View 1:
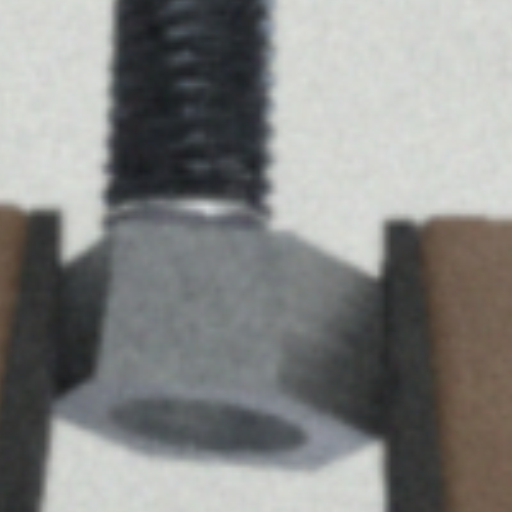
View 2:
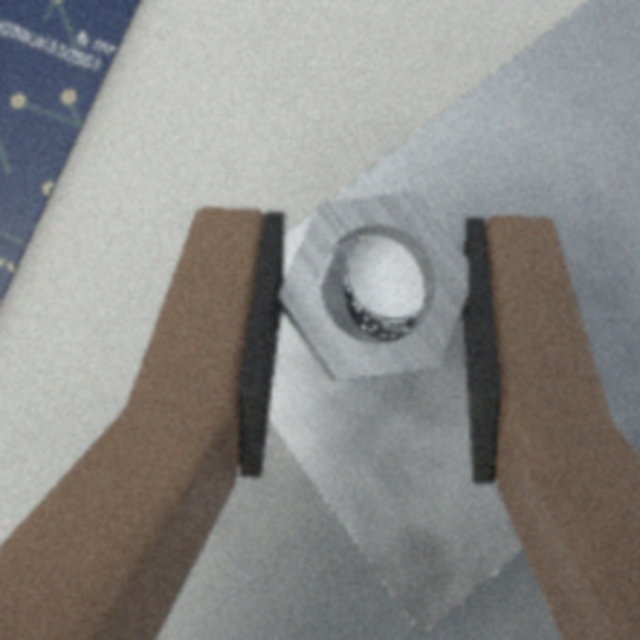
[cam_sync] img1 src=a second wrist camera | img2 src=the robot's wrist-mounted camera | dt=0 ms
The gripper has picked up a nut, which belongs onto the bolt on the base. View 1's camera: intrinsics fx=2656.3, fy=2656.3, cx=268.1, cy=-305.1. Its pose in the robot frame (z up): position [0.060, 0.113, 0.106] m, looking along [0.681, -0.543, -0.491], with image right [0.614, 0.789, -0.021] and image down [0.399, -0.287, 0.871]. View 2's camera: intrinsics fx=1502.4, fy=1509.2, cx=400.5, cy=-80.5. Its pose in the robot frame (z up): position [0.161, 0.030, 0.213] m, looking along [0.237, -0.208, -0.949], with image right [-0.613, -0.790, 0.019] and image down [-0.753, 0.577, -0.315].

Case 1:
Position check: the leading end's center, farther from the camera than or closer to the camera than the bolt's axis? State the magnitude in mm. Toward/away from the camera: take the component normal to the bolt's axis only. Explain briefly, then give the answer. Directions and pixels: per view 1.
Leading end at (228, 271), bolt at (186, 235)
Gap along the axis ≈ 2.7 mm
Pushed straight on, it lands at (230, 224)
Its miss has a component of 12.9 px closer to the camera
Scale that way ≈ 5.66 px/mm
Offset = 12.9 / 5.66 = 2.3 mm
Final answer: 2.3 mm closer

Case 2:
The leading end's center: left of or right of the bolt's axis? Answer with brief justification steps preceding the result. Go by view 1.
Leading end at (228, 271), bolt at (186, 235)
Gap along the axis ≈ 2.7 mm
Pushed straight on, it lands at (230, 224)
Its miss has a component of 43.3 px right
Scale that way ≈ 17.98 px/mm
Offset = 43.3 / 17.98 = 2.4 mm
Final answer: Right

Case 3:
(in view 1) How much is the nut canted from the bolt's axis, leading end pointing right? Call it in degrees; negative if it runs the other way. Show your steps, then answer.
Leading end at (228, 271)
10 mm back along its center line: (204, 455)
If it were straight, that would be at (223, 456)
The difference has a component of 18.4 px left
At about 18.9 px/mm, that's 18.4 / 18.9 = 1.0 mm
Its rear end leans asin(1.0 / 10) = 6° that way, so its leading end points right
Final answer: 6

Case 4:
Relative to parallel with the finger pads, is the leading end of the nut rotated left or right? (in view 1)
Right
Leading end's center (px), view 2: (369, 290)
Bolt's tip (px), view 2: (394, 270)
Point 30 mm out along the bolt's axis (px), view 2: (399, 235)
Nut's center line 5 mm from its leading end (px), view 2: (374, 286)
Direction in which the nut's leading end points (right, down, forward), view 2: [-0.12, 0.31, 0.94]
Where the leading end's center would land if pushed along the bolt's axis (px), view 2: (369, 292)
